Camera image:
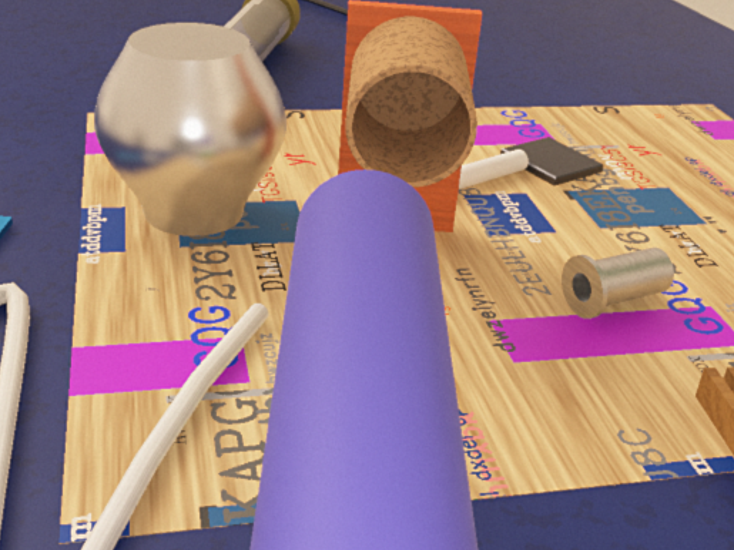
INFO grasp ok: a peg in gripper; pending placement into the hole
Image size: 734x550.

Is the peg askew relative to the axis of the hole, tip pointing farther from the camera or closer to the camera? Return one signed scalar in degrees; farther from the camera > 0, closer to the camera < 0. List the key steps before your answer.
If it were straight, the peg would be seen about 29° from end-on
It's seen about 26° from end-on
Its back end leans 29 - 26 = 3° closer to the camera, so its tip points farther from the camera
=> 3
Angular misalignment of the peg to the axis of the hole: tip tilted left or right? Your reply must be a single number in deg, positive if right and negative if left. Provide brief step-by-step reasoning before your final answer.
Tip at [365, 233]
50 mm back along its center line: [364, 351]
If it were straight, that would be at [358, 359]
The difference has a component of 6.5 px right
At about 5.3 px/mm, that's 6.5 / 5.3 = 1.2 mm
Its back end leans asin(1.2 / 50) = 1° that way, so its tip points left
=> -1
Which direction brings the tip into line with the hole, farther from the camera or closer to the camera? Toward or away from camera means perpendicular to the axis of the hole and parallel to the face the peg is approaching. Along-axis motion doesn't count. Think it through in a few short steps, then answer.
Tip at [365, 233], hole at [411, 128]
Gap along the axis ≈ 78.5 mm
Pushed straight in, it lands at [371, 109]
Its miss has a component of 19.2 px closer to the camera
Scale that way ≈ 3.08 px/mm
Offset = 19.2 / 3.08 = 6.2 mm
=> Farther
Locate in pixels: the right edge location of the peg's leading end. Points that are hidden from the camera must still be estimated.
[433, 232]
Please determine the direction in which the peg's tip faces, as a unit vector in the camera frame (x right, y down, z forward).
[0.00, -0.48, 0.88]
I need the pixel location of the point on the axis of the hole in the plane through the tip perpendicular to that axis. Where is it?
[416, 256]
